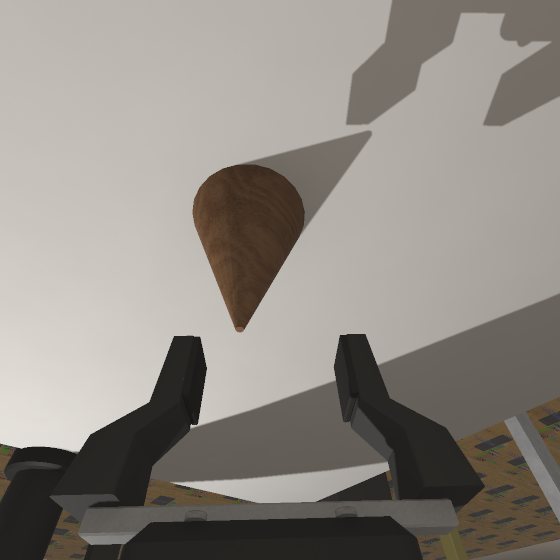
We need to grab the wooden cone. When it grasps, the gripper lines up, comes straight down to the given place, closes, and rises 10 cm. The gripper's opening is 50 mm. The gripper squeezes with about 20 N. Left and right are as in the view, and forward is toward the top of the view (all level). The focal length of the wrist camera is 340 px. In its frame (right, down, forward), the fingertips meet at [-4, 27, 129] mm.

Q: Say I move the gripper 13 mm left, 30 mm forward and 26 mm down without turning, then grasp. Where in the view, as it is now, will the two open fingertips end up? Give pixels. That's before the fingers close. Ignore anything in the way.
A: [169, 247] and [301, 247]

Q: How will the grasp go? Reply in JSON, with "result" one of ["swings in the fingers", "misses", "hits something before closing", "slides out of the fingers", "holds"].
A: {"result": "misses"}
